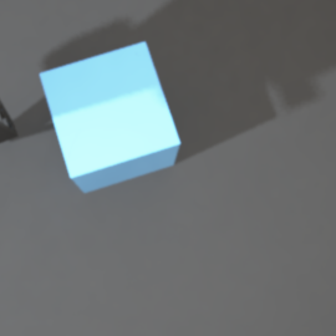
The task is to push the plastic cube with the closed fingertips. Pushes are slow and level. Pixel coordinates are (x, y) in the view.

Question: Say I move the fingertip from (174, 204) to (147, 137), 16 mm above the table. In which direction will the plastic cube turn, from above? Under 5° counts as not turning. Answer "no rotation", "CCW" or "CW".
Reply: CCW
